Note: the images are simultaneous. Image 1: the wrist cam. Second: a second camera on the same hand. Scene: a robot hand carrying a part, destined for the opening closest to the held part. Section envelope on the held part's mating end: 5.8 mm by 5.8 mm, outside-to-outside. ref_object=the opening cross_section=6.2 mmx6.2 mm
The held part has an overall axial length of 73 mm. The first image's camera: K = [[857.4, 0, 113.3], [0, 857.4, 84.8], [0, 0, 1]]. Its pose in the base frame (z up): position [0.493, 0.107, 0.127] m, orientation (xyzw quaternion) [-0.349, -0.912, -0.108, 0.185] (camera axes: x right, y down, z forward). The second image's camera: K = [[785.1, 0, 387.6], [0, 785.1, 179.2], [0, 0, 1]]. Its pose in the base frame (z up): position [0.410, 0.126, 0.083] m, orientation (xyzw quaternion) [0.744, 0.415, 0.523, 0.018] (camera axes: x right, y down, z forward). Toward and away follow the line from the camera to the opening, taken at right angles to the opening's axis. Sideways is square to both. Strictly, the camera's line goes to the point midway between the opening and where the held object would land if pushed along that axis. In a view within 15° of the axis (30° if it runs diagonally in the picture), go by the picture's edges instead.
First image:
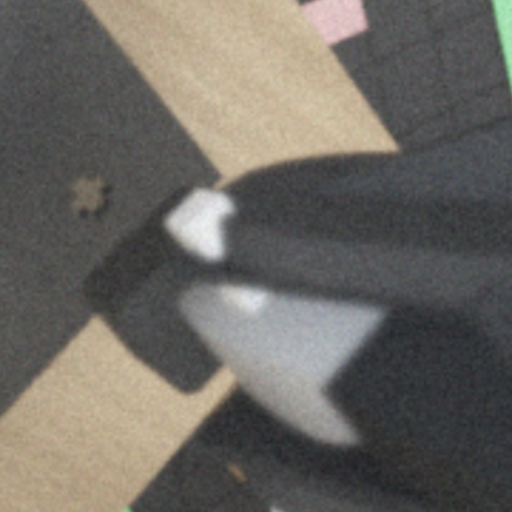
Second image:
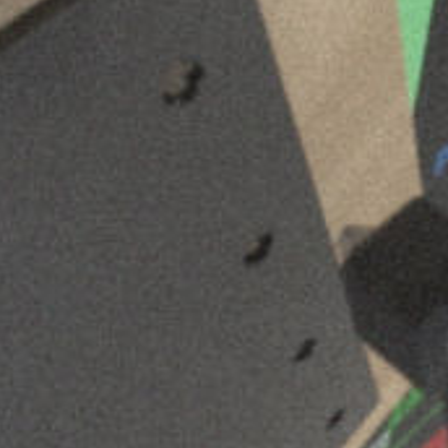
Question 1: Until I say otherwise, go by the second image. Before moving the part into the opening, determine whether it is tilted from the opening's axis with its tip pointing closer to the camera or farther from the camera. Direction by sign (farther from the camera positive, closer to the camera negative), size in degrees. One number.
2.4
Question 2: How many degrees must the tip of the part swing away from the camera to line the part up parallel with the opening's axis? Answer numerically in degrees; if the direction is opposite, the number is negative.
-2.4
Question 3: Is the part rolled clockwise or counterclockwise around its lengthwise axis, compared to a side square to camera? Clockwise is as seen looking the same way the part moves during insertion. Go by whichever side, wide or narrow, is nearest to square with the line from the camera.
Clockwise
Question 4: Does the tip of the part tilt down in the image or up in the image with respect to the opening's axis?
Up
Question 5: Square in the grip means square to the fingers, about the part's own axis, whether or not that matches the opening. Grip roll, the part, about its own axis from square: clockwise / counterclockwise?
Counterclockwise
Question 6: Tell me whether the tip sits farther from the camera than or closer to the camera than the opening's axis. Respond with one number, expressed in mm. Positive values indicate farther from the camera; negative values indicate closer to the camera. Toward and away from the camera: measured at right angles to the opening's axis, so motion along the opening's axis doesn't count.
4
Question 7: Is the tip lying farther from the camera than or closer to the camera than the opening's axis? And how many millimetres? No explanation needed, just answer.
Farther, 4 mm
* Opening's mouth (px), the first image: x=91, y=195
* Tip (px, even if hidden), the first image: x=139, y=260
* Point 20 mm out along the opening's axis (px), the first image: x=156, y=226
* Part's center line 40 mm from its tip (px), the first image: x=380, y=376
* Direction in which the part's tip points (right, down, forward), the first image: [-0.37, 0.00, 0.93]
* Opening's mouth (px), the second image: x=184, y=83
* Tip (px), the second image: x=345, y=234
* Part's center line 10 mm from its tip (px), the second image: x=412, y=287
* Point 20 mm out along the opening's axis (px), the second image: x=304, y=158
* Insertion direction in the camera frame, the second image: [-0.76, -0.46, 0.45]
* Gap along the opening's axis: 27 mm
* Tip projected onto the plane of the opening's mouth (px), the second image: x=182, y=126
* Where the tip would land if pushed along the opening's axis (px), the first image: x=53, y=211
